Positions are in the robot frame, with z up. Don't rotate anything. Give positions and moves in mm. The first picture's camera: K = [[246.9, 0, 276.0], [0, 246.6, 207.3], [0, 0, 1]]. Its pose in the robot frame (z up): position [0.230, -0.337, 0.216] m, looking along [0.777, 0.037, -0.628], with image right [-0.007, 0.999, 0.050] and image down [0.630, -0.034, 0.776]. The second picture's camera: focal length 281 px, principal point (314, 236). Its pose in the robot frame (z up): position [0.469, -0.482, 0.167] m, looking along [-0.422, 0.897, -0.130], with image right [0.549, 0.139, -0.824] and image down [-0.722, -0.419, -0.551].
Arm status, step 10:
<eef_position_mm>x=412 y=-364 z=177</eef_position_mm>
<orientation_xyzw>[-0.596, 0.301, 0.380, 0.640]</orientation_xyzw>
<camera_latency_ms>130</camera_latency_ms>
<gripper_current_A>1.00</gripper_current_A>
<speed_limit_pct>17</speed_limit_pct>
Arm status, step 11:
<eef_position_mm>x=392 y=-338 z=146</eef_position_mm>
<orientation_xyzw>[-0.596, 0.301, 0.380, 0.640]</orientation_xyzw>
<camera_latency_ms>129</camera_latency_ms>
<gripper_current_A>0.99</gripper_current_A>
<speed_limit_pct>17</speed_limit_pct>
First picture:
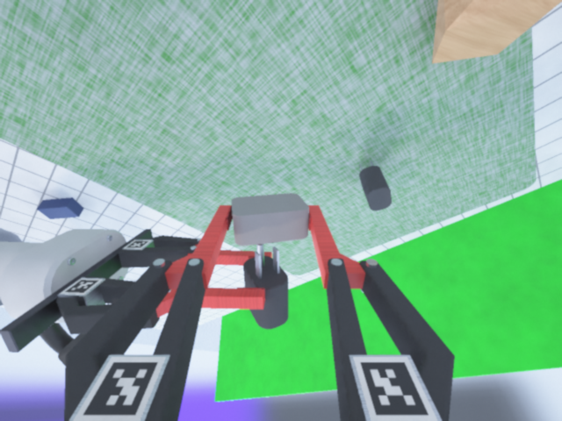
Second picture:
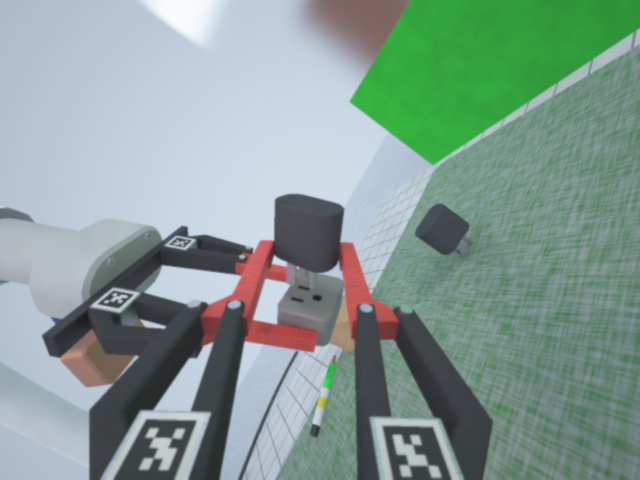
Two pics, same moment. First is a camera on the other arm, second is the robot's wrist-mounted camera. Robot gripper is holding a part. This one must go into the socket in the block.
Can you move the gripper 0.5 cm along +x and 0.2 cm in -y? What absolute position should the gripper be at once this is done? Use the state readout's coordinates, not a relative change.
x=397 y=-340 z=146
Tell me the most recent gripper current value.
0.99 A
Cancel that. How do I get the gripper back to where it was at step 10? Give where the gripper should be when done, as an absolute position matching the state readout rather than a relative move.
x=412 y=-364 z=177
